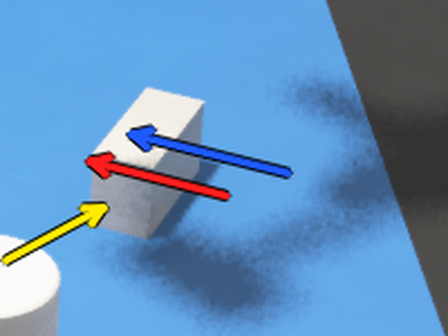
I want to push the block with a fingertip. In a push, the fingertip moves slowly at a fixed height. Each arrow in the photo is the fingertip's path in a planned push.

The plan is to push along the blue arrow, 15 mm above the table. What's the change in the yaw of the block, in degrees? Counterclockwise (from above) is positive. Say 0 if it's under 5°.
56
